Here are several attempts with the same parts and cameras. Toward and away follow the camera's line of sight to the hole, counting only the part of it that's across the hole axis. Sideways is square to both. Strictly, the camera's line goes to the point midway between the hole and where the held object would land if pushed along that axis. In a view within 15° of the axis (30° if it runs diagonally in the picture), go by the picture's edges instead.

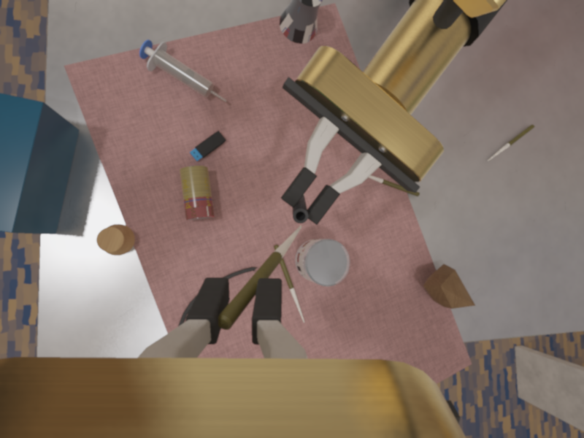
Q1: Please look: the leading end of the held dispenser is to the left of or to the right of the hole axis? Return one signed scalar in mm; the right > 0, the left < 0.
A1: 0

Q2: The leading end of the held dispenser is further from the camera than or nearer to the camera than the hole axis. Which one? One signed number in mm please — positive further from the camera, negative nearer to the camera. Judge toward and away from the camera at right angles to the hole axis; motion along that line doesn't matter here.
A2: 3
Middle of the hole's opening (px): [300, 216]
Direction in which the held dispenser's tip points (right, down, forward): [0.30, -0.33, 0.90]

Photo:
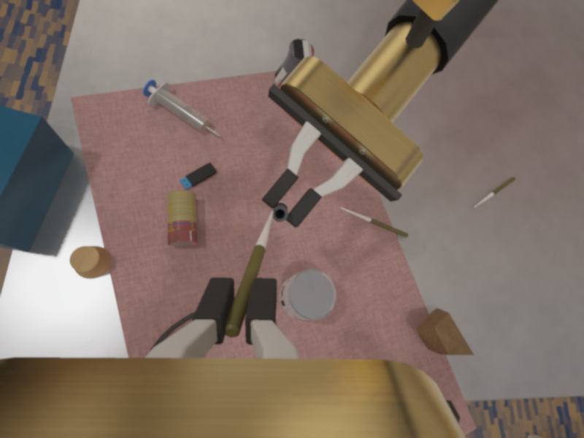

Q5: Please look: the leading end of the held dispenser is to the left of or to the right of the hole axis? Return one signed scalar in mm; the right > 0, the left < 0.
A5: -5

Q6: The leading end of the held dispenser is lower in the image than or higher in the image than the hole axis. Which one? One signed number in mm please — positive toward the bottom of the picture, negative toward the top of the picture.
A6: -2
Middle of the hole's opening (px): [279, 214]
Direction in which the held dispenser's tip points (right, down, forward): [0.09, -0.45, 0.89]

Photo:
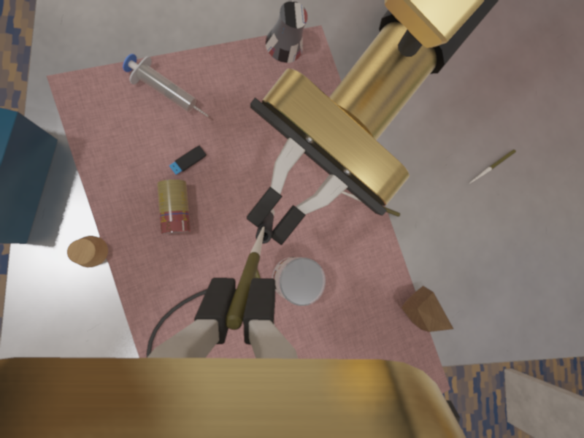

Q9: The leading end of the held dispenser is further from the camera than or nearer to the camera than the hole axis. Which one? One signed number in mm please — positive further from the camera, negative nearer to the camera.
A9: -7
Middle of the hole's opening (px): [263, 236]
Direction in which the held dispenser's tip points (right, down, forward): [0.02, -0.31, 0.95]

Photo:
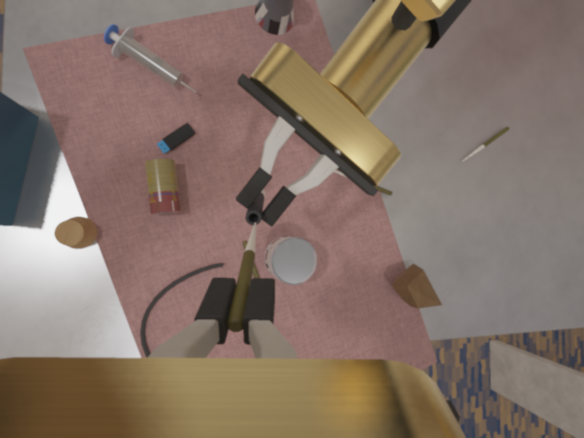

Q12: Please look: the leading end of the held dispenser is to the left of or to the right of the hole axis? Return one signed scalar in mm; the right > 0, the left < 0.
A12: 2

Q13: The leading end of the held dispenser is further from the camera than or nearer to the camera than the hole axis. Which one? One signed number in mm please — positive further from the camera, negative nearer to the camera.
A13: 3
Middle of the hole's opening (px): [253, 218]
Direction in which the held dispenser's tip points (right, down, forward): [-0.04, -0.35, 0.94]

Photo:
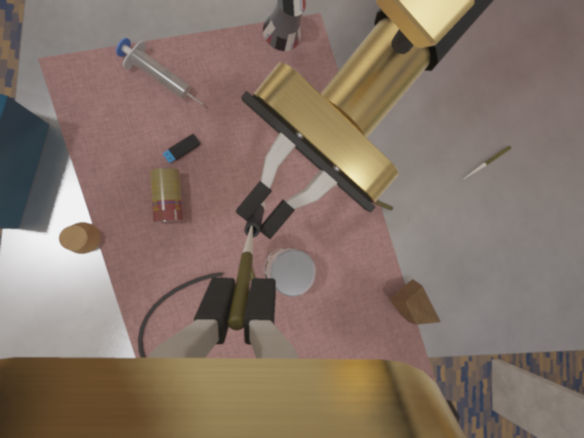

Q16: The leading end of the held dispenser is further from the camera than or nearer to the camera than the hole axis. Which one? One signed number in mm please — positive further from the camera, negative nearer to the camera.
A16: -4
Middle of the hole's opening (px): [252, 230]
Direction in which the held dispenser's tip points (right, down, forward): [-0.06, -0.32, 0.94]

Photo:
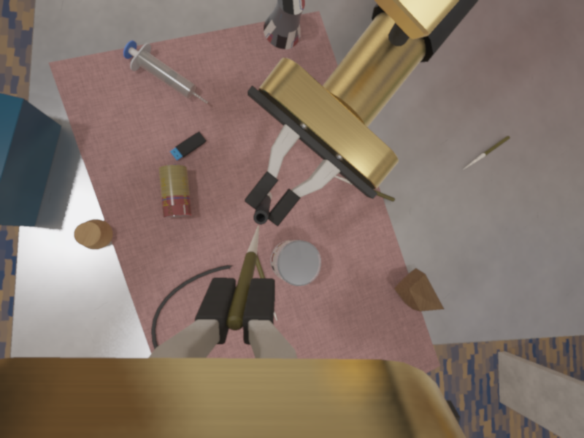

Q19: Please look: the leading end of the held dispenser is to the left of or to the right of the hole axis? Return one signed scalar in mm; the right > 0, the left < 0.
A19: 0

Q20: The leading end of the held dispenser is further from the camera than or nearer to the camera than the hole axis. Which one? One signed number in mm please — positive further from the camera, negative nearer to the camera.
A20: 0
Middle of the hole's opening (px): [260, 217]
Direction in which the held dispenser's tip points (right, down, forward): [-0.01, -0.32, 0.95]

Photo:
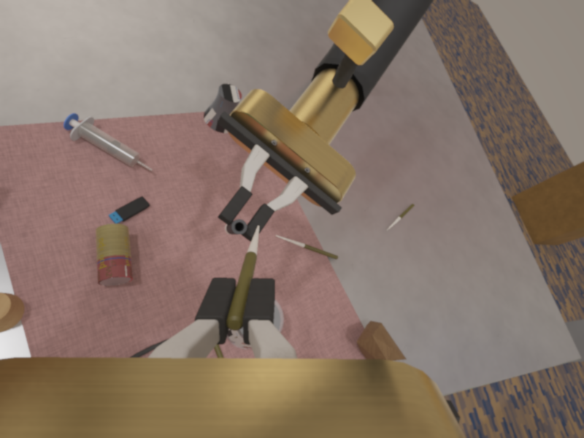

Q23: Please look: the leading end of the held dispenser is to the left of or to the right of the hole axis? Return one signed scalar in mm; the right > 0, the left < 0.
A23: 11

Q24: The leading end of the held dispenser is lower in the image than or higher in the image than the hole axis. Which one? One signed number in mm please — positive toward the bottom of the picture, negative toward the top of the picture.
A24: 0
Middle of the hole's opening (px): [239, 226]
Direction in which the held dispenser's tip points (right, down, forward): [-0.01, -0.32, 0.95]

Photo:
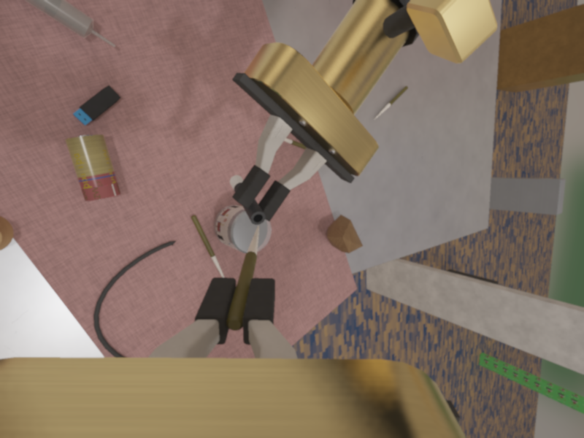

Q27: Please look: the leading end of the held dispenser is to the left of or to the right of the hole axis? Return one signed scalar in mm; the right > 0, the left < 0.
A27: -3

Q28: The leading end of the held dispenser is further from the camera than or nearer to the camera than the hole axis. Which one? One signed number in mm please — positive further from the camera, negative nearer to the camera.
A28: -1
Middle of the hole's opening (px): [258, 218]
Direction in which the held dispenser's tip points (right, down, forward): [-0.01, -0.32, 0.95]
